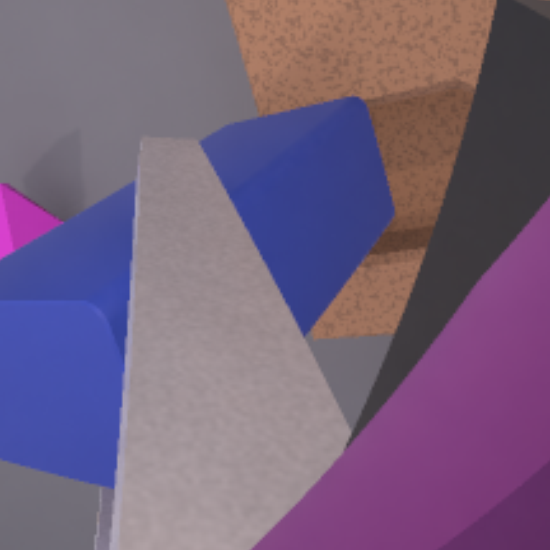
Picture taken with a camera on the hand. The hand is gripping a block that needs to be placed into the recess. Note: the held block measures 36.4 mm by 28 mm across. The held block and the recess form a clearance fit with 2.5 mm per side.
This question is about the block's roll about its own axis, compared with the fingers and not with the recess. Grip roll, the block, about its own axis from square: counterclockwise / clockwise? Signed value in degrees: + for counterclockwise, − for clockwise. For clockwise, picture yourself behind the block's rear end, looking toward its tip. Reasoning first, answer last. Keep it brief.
Across its tip, its midline runs from (287, 110) to (322, 230)
Square in the fingers, that would run from (318, 112) to (293, 226)
So it's rolled about 30° counterclockwise
Answer: 30
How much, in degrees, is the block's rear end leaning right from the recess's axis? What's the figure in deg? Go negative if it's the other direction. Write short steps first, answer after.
Tip at (305, 171)
50 mm back along its center line: (183, 277)
If it were straight, that would be at (203, 259)
The difference has a component of 19.8 px left
At about 5.77 px/mm, that's 19.8 / 5.77 = 3.4 mm
Its rear end leans asin(3.4 / 50) = 4° that way, so its tip points right
Answer: -4
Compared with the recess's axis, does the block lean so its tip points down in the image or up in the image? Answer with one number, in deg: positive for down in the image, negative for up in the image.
-5
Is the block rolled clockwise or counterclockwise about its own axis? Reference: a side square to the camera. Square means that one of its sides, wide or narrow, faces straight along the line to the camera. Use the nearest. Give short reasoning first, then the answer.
Across its tip, its midline runs from (287, 110) to (322, 230)
Square to the camera, that would run from (263, 123) to (347, 220)
So it's rolled about 28° clockwise
Answer: clockwise
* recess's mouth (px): (398, 181)
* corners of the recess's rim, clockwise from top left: (293, 124), (475, 85), (504, 239), (327, 263)
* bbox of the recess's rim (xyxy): [293, 85, 504, 263]
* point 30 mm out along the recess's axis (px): (365, 230)
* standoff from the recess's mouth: 4.6 mm
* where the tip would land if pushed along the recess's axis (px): (312, 165)
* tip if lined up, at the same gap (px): (394, 187)
